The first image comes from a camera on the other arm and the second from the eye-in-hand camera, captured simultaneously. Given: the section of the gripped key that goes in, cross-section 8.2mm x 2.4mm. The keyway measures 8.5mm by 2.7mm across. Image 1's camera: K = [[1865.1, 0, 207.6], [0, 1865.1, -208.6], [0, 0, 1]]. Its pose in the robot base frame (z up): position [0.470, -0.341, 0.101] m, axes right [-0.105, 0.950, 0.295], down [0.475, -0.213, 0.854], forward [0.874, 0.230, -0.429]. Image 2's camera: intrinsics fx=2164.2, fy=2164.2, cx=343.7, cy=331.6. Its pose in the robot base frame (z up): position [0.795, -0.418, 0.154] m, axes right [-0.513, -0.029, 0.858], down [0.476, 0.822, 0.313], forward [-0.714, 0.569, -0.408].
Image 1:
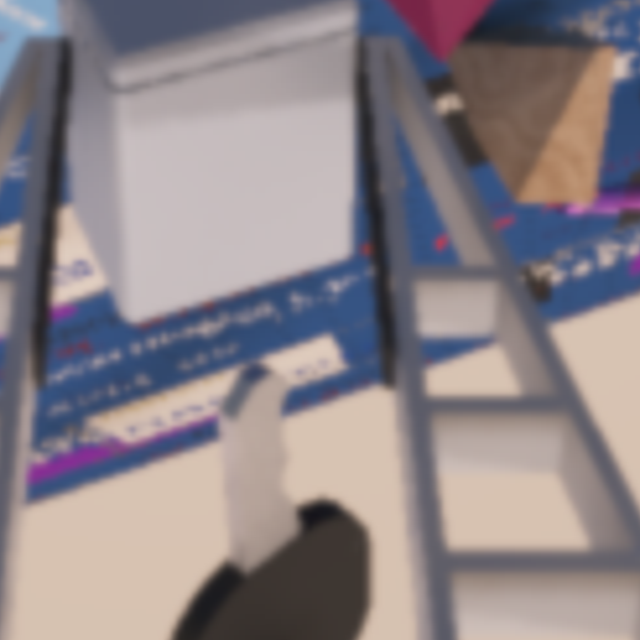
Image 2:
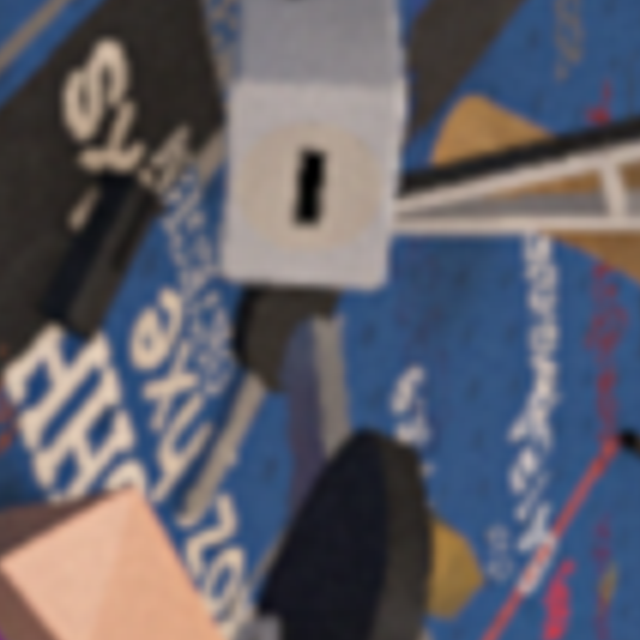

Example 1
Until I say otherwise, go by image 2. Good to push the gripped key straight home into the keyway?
No. Tilt the gripped key's back end 2° to the left, pivoting on its leading end. Twist it 19° anticlockwise, as seen from its back end. Move the gripped key 4.4 mm nearer to the camera. Then slide it straight in.
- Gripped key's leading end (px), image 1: [255, 372]
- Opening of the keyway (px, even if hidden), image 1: [209, 233]
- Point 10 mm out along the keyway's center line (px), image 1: [211, 311]
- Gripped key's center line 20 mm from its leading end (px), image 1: [264, 512]
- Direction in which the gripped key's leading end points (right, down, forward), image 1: [-0.06, -0.88, -0.48]
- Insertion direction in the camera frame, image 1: [-0.02, -0.86, -0.50]
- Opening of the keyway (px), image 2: [309, 188]
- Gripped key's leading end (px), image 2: [305, 338]
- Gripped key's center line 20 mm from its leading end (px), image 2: [316, 474]
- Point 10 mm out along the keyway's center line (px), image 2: [310, 239]
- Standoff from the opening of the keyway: 20.3 mm
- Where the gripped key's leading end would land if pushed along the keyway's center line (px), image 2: [305, 228]
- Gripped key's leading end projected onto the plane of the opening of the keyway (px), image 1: [253, 219]
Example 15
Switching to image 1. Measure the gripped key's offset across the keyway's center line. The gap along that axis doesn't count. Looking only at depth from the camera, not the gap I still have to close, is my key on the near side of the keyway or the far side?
It's on the far side.
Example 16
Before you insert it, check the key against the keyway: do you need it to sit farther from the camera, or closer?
Closer
